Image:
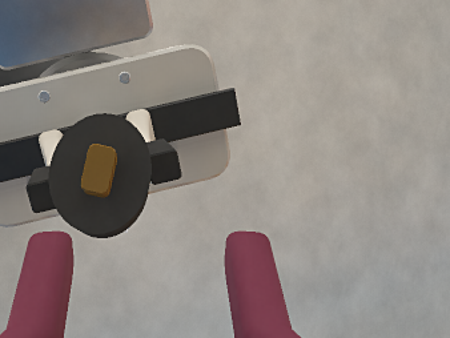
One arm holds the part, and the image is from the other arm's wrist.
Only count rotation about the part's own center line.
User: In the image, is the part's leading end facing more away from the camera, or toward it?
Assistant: Toward
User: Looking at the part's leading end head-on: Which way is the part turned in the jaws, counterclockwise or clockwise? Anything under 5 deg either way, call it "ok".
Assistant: Clockwise
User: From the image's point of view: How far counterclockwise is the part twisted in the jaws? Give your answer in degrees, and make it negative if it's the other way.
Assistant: -26
